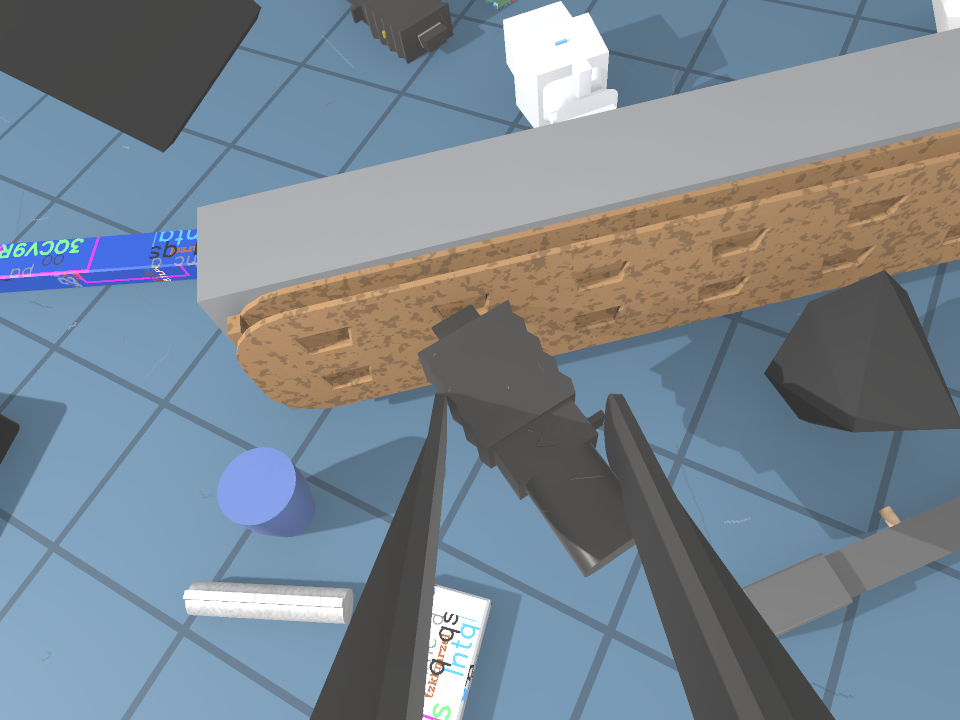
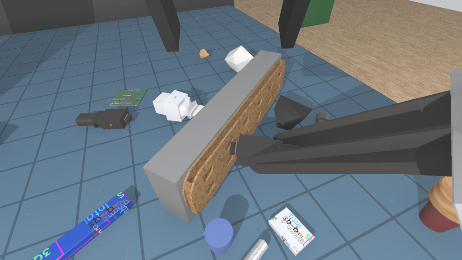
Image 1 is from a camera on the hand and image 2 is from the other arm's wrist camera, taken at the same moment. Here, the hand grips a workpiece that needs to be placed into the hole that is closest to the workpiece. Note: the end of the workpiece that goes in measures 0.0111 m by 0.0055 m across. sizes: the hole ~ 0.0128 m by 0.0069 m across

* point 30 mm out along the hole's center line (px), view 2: (262, 157)
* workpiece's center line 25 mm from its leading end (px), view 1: (511, 402)
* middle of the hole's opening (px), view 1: (463, 309)
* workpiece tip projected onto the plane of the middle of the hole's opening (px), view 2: (227, 147)
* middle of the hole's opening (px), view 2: (229, 144)
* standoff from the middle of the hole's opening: 3 mm
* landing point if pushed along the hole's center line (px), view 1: (450, 312)
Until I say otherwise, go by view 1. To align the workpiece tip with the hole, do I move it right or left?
right
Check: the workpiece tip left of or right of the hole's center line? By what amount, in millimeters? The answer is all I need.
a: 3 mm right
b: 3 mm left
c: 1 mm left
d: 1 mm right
b
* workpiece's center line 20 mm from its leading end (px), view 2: (254, 150)
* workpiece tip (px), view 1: (452, 321)
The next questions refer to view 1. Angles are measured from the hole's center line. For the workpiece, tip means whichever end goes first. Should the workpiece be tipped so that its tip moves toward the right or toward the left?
Its tip should move toward the right.
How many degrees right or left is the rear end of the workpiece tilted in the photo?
20° right.
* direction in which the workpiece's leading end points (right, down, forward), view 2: [-0.99, -0.09, 0.08]
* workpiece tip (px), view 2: (230, 148)
